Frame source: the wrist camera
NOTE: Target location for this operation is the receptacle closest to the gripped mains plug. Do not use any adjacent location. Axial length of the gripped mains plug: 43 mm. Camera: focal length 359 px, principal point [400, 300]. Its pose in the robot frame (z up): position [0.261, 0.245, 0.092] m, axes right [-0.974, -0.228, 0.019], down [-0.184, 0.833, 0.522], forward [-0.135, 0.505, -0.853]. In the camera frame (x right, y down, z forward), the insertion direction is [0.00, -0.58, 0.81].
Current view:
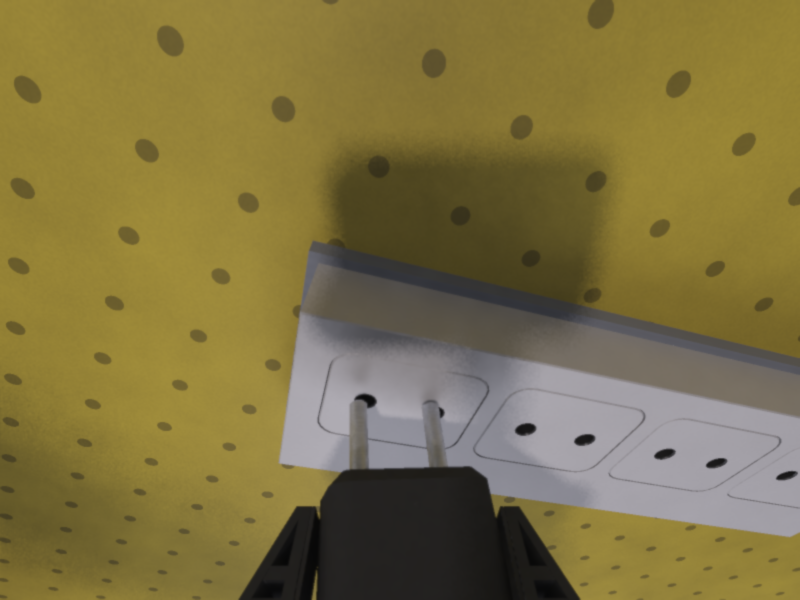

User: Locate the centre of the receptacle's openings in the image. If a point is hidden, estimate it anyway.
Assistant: [400, 407]
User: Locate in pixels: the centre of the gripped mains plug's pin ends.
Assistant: [394, 403]
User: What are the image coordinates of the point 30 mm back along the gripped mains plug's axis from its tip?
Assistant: [406, 544]
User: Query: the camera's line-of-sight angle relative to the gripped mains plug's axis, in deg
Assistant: 68 degrees
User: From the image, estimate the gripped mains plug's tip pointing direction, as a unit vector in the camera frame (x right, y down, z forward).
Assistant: [-0.09, -0.78, 0.61]
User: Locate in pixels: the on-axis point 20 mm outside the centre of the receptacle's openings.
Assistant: [400, 481]
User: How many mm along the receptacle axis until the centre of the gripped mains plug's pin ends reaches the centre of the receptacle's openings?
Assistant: 2 mm
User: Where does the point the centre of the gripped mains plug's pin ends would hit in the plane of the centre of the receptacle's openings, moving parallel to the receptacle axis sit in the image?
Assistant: [394, 396]
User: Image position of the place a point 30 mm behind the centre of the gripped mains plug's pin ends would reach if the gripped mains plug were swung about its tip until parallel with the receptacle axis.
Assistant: [392, 534]
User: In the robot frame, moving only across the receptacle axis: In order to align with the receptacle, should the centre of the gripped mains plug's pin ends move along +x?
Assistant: No
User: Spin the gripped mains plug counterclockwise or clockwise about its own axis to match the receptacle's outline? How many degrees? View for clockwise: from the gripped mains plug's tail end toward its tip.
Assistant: 0 degrees
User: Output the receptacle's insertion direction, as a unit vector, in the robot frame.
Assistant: [0.00, -0.07, -1.00]
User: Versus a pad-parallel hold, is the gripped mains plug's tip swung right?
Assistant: No
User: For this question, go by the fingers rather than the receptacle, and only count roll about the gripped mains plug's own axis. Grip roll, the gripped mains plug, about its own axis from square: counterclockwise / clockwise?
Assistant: Clockwise
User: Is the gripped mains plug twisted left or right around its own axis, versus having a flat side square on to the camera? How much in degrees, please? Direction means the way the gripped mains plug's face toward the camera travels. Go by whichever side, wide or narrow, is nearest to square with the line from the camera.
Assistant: Right, 17 degrees
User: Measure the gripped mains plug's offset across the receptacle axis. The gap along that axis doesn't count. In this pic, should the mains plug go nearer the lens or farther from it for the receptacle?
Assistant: Farther
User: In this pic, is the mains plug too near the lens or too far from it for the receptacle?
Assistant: Too near
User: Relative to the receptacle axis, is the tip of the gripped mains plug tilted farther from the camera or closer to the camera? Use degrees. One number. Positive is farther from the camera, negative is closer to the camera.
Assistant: -16
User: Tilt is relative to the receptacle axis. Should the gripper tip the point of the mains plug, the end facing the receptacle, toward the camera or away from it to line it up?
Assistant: Away from it
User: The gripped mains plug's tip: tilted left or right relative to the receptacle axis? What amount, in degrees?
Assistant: Left, 5 degrees
